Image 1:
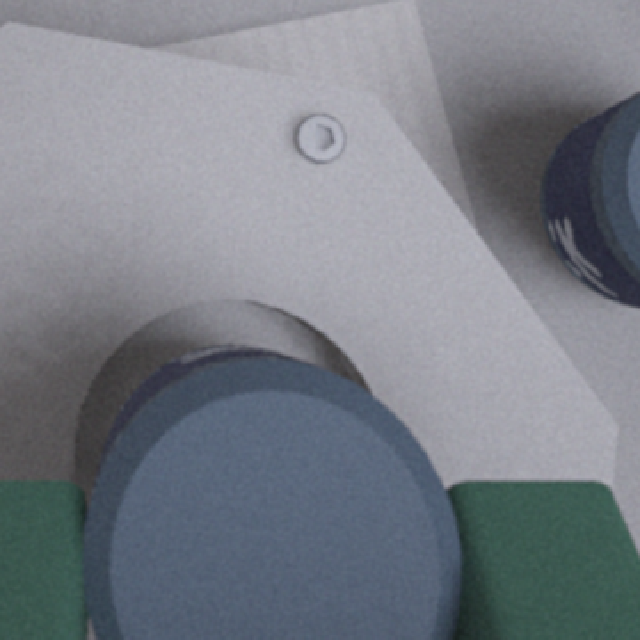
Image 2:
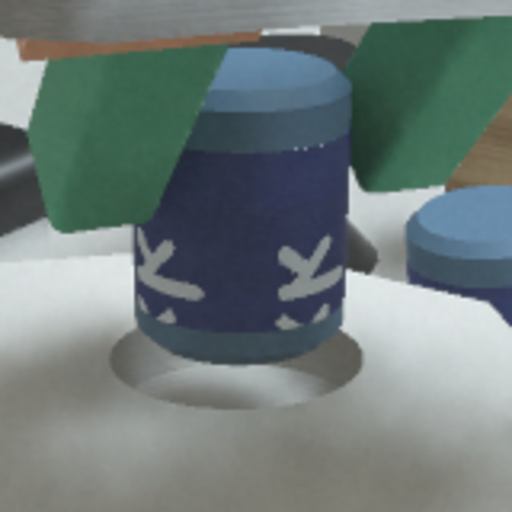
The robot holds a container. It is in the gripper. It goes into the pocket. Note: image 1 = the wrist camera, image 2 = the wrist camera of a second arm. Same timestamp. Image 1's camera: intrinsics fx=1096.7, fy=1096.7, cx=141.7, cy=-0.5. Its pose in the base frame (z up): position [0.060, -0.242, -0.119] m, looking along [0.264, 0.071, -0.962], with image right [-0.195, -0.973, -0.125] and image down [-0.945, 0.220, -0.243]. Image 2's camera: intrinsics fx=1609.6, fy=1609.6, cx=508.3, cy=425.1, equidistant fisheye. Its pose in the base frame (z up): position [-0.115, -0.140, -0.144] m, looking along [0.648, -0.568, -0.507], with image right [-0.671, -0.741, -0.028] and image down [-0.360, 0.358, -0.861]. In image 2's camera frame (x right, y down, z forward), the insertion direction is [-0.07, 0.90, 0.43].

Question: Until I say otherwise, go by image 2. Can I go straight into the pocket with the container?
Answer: Yes. It's lined up and straight, so push it straight in.
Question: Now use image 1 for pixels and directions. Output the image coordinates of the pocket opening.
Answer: (231, 466)
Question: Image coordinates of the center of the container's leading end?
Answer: (234, 485)
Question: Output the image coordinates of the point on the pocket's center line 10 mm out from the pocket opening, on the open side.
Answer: (240, 481)
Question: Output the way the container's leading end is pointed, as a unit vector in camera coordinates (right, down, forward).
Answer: [0.00, 0.27, 0.96]
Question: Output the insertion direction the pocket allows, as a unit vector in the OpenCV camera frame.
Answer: [0.00, 0.27, 0.96]
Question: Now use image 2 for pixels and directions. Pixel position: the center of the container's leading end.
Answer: (239, 330)
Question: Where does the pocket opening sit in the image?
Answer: (236, 355)
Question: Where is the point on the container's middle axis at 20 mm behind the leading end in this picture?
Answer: (240, 177)
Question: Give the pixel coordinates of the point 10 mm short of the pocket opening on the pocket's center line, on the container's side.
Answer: (236, 281)
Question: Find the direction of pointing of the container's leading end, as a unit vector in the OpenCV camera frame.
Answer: [-0.07, 0.90, 0.43]
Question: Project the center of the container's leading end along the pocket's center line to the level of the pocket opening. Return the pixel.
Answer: (239, 358)
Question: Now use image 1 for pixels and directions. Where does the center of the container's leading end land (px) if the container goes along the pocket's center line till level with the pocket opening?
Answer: (230, 478)
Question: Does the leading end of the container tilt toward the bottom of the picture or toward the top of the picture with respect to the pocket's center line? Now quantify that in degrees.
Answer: 0°
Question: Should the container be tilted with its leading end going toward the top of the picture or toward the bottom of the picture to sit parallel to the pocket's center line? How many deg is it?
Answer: 0°
